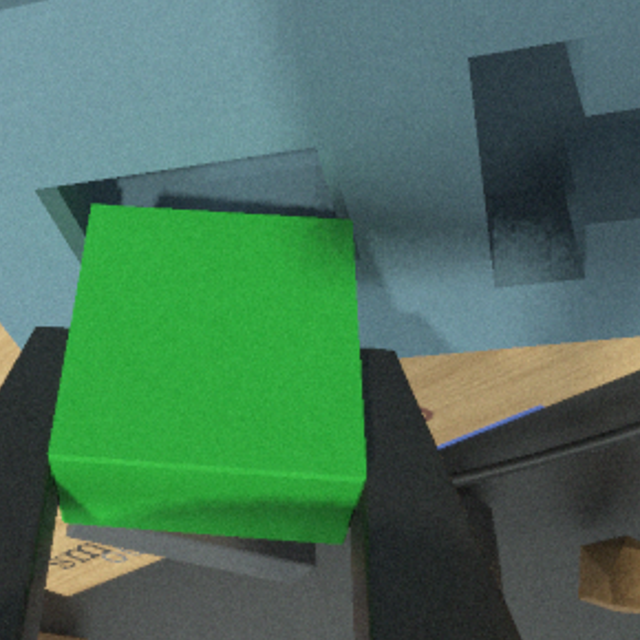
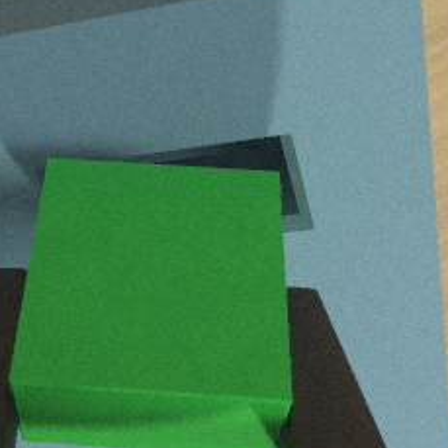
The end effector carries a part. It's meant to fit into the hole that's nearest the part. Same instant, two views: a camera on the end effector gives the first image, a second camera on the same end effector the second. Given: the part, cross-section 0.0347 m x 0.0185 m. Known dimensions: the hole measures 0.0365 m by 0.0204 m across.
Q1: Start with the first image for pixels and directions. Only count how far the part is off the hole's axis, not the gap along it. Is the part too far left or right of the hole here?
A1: right
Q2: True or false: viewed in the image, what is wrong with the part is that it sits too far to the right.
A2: True
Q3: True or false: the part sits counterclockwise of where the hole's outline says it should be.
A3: False.
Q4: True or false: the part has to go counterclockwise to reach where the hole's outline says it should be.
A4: True.
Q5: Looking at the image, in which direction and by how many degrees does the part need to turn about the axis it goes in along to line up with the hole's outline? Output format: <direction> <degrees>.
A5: counterclockwise 17
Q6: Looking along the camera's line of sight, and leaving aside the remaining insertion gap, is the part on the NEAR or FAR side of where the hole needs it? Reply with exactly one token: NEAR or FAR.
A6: FAR
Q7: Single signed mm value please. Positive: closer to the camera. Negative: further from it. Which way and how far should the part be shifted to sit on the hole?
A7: 2.8
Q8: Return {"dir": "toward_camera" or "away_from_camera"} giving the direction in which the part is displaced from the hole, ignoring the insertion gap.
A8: {"dir": "away_from_camera"}
